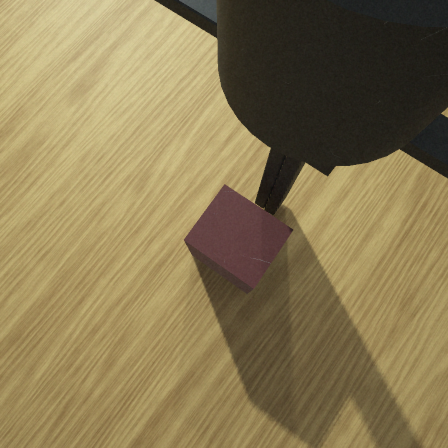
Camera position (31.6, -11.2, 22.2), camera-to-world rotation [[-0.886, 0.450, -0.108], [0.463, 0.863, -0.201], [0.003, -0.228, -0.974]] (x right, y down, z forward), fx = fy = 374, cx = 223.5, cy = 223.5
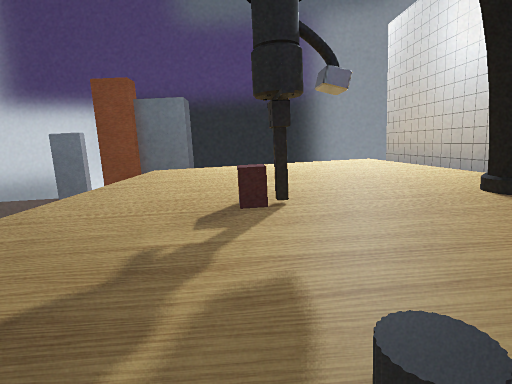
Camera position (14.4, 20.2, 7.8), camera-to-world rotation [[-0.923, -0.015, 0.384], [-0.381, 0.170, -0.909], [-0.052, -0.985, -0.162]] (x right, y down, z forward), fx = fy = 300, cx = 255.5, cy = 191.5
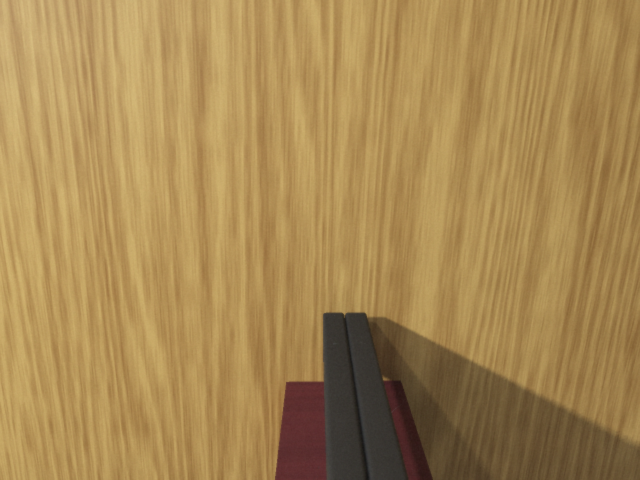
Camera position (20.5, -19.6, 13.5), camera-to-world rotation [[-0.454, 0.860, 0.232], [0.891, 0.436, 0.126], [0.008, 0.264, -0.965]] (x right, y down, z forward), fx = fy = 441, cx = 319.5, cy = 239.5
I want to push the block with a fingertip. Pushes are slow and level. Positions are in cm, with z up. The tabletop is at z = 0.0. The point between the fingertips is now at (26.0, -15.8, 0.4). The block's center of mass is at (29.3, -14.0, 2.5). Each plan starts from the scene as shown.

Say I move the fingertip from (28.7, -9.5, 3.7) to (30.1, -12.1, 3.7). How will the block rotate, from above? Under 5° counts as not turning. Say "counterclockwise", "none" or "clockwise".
clockwise

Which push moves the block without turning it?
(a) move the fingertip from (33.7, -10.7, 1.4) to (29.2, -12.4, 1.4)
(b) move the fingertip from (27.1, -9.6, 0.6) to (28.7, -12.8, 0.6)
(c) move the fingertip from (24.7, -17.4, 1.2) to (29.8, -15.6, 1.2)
(b)

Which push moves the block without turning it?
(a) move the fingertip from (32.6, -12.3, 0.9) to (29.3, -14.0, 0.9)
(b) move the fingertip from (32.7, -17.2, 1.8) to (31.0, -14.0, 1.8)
(a)

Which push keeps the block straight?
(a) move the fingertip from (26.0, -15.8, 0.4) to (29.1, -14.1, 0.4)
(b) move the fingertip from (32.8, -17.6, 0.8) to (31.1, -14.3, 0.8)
(a)

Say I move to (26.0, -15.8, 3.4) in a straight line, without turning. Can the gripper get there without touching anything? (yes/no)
yes
